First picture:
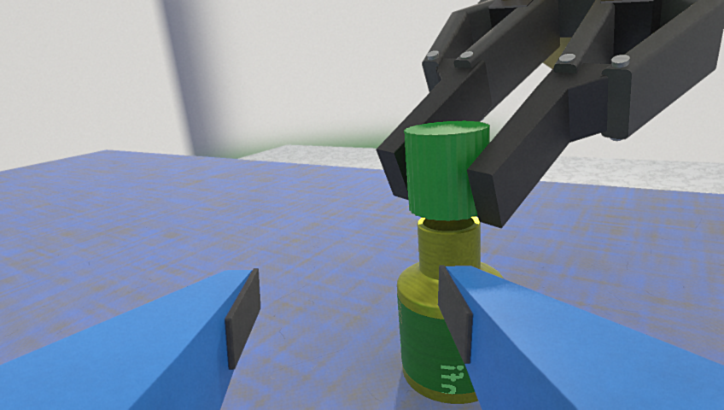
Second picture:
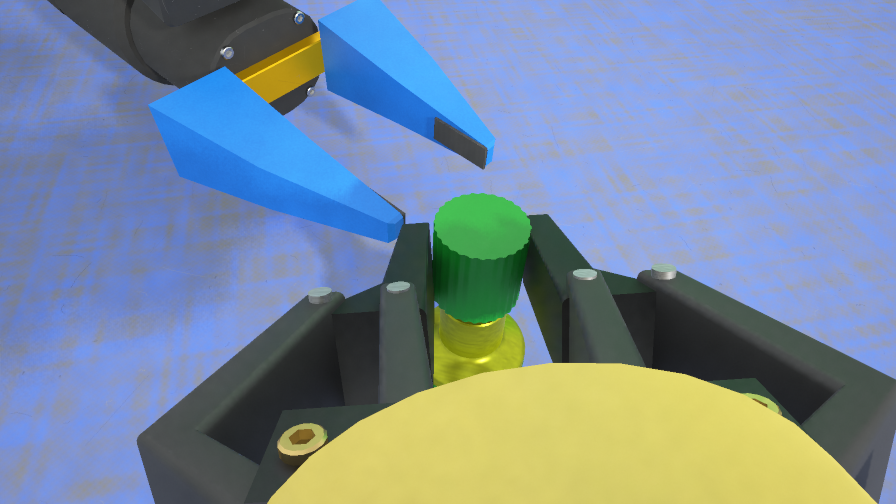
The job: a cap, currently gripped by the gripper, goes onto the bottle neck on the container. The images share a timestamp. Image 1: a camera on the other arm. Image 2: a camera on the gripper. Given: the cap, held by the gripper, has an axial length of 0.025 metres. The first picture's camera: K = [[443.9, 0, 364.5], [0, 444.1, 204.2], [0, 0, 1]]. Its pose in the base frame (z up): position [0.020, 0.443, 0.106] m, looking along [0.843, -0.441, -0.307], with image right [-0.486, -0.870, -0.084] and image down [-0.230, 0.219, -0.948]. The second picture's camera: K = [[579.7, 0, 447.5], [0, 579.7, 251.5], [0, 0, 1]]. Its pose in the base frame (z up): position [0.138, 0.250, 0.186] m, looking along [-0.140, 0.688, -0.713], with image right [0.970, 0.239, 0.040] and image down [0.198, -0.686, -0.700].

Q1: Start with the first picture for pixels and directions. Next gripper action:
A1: It's lined up and straight, so push it straight on.
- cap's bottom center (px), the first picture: (448, 206)
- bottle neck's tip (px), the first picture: (448, 221)
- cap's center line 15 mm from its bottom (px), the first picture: (447, 160)
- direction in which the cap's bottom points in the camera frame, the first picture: [0.09, 0.95, 0.30]
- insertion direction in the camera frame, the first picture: [0.08, 0.95, 0.31]
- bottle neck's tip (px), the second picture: (474, 298)
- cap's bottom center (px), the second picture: (475, 288)
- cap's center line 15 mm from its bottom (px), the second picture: (479, 251)
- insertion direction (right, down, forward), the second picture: [-0.04, 0.70, 0.71]
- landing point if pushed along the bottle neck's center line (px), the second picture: (473, 299)
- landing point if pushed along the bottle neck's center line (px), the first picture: (449, 221)
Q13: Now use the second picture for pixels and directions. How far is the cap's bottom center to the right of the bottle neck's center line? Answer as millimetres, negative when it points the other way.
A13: 0
